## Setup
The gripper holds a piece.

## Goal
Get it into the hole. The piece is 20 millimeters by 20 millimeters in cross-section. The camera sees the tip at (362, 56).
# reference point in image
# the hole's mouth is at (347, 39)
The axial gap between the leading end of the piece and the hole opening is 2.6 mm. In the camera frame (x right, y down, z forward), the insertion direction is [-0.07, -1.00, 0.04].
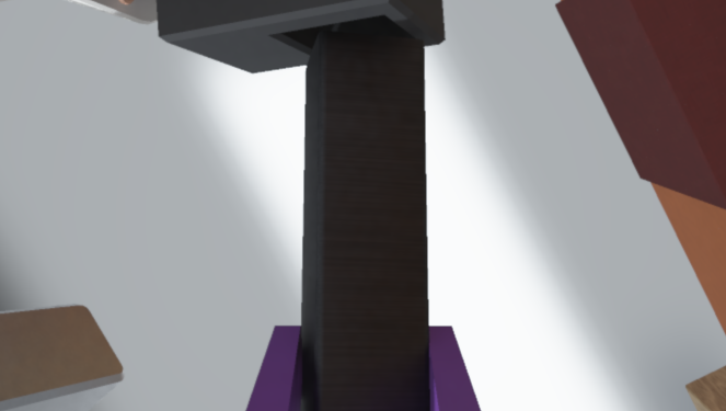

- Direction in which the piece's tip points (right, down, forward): [0.00, -0.98, 0.21]
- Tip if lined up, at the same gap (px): (348, 52)
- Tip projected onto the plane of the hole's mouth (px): (361, 43)
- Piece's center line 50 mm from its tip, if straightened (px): (380, 314)
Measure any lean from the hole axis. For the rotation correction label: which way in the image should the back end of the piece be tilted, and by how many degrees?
Right, 4°
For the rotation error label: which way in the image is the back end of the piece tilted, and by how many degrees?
Left, 4°
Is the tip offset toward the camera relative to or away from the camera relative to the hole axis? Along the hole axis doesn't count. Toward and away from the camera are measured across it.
Away
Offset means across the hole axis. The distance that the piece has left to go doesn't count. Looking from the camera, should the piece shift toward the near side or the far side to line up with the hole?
Near side
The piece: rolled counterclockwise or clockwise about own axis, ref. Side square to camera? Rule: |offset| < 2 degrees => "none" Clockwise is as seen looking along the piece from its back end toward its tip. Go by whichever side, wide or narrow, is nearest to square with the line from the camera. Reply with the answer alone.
Clockwise
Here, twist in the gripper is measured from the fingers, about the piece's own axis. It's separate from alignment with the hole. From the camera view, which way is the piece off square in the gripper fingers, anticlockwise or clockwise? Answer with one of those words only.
clockwise
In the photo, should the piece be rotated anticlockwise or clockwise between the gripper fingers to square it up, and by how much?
It should be rotated 12° anticlockwise between the fingers.
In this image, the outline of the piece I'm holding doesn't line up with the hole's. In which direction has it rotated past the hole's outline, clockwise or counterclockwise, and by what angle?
Clockwise, 33°.
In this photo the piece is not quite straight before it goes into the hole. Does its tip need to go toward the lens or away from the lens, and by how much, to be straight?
Toward the lens, 10°
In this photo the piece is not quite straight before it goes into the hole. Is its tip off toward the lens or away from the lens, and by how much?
Away from the lens, 10°
